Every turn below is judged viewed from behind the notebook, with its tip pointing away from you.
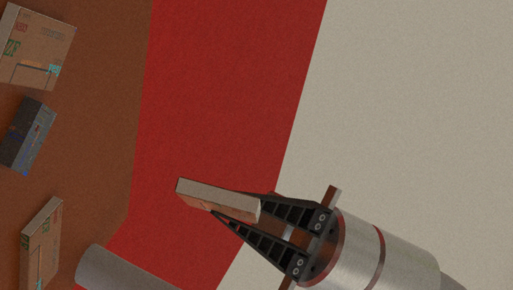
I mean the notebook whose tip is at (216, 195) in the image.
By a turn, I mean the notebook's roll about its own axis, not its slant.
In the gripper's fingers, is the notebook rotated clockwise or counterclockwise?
clockwise

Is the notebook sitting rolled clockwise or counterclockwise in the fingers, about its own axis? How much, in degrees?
clockwise, 11°
